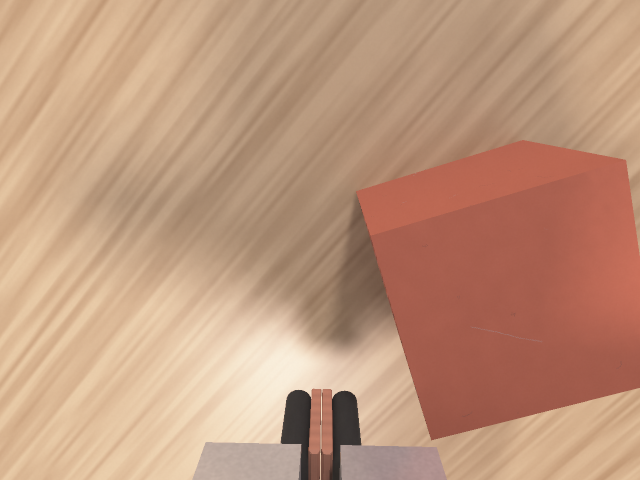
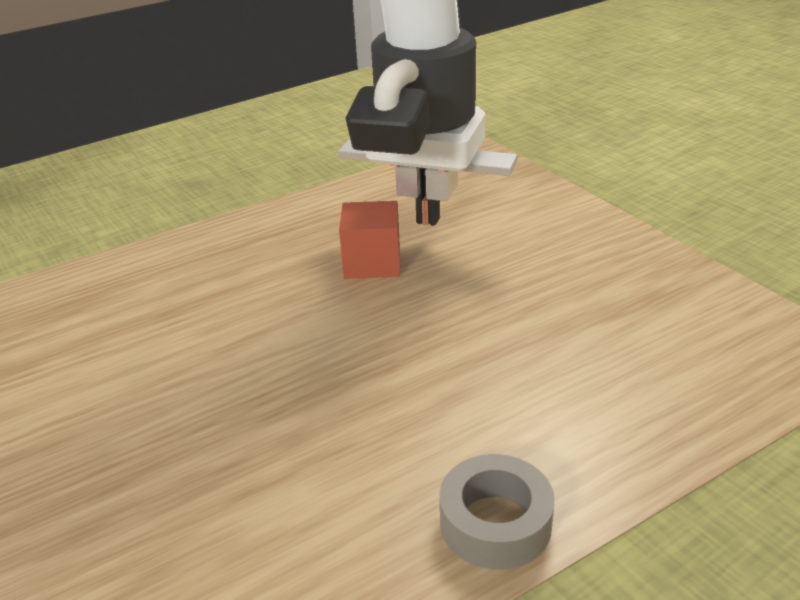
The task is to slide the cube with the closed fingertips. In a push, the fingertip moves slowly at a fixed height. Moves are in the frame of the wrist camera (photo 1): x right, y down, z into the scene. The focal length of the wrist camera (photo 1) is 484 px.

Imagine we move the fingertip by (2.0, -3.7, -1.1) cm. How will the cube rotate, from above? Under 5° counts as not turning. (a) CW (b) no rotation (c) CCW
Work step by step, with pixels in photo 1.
The push goes from (321, 416) to (424, 246).
In photo 1, it goes mostly up.
The center of mass is at (482, 271).
The push's line passes left of the center of mass.
Pushing up, left of the center of mass, turns it clockwise.
Answer: a

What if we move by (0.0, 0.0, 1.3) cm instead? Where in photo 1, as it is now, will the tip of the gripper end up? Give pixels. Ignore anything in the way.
(321, 397)

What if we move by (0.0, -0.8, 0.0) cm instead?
(321, 380)
